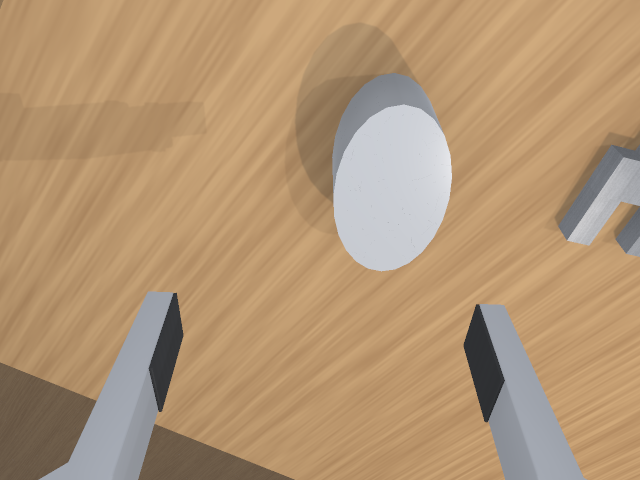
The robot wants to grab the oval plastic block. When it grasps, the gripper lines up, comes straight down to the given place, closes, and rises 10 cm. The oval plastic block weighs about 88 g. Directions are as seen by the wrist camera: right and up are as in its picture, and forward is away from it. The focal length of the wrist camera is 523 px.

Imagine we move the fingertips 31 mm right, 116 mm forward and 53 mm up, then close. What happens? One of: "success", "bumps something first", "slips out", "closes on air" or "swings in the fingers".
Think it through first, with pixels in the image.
Open fingertips: (319, 158) and (463, 164)
Their height above the table: 7 mm
Way in: clear.
The fingers overlap it by 26 mm from their tips.
Width at the pads: 47 mm
Once gripped, the pads press on it head-on.
Weight: about 88 g
Center of mass: (387, 176), 3 mm horizontally from the middle of where it's gripped
The pads can hold that.
Answer: success

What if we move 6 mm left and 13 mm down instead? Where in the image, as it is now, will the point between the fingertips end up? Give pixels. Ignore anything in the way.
(297, 376)

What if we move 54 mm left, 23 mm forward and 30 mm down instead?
(122, 417)

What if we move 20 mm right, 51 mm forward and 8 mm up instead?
(385, 270)

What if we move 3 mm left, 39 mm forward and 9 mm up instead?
(313, 270)

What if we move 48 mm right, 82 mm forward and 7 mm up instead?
(449, 269)

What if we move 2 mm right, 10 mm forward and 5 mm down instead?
(335, 335)

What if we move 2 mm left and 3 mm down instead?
(315, 334)

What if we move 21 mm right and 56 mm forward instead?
(386, 294)
